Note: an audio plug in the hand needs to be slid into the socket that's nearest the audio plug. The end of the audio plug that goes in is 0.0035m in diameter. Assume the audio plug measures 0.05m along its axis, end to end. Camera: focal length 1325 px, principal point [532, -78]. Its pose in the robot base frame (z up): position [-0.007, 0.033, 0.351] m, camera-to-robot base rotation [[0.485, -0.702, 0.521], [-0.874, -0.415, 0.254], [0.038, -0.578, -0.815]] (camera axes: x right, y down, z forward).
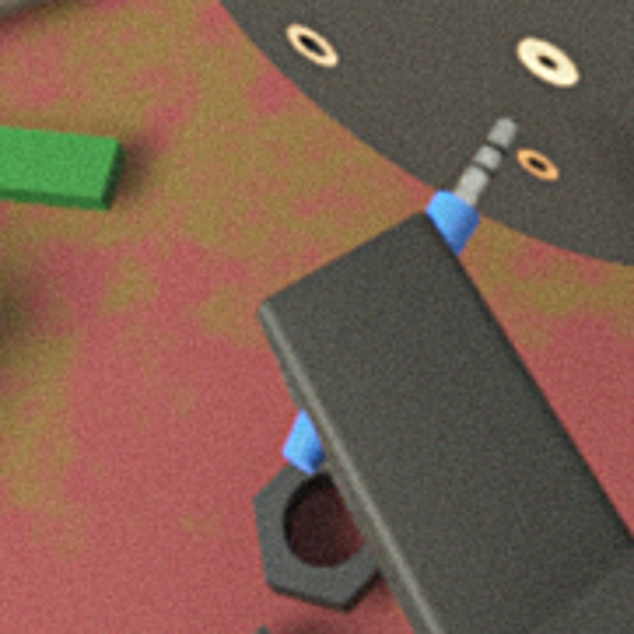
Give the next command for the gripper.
It's lined up and straight, so push it straight in.
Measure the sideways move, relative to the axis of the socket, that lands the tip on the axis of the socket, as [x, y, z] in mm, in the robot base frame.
[0.0, 0.4, -0.4]
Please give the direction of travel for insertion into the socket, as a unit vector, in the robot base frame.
[1.00, 0.00, 0.00]
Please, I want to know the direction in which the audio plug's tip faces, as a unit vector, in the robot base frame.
[1.00, 0.00, 0.01]
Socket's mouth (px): [547, 62]
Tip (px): [511, 123]
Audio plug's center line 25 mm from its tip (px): [414, 279]
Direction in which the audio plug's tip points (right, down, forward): [0.48, -0.71, 0.52]
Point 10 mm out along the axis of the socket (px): [512, 117]
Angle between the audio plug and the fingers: 62 deg
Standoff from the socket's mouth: 11.0 mm
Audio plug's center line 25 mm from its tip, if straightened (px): [413, 278]
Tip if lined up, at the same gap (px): [508, 123]
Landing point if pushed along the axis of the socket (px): [550, 62]
